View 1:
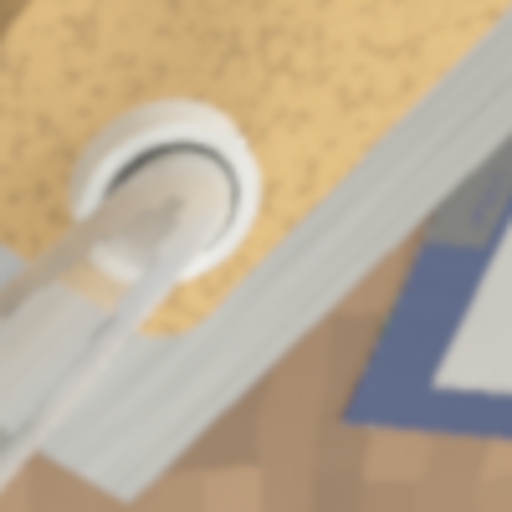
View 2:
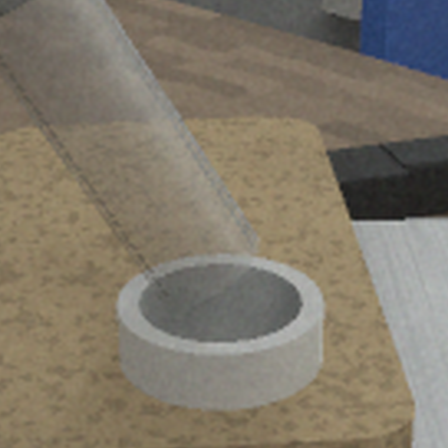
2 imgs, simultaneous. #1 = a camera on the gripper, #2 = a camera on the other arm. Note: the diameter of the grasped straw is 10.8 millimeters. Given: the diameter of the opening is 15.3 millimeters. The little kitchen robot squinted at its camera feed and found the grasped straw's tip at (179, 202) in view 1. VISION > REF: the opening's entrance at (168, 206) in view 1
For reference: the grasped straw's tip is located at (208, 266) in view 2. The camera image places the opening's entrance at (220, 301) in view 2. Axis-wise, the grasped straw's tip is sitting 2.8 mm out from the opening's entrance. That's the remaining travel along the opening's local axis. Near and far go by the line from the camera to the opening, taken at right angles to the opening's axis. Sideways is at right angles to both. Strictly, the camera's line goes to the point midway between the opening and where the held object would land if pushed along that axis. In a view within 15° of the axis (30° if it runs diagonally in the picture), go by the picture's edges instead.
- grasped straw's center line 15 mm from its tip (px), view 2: (124, 143)

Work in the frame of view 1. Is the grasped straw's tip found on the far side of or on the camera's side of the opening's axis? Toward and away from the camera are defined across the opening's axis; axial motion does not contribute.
camera's side
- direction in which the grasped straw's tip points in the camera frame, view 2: [0.47, 0.66, 0.58]
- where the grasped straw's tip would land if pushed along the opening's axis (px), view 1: (173, 190)
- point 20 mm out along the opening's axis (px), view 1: (211, 298)
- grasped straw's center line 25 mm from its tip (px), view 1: (128, 252)
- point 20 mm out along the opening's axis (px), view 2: (219, 101)

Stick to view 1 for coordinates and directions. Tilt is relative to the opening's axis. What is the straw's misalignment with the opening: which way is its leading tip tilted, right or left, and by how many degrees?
Right, 14.0 degrees

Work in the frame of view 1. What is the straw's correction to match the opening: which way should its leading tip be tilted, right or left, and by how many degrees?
Left, 14.0 degrees

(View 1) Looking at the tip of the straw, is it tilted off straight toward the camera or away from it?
Away
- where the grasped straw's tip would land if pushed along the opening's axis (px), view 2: (208, 293)

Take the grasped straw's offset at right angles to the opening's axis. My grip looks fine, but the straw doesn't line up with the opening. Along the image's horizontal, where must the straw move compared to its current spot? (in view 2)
To the right of it.

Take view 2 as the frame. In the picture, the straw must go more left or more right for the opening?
More right
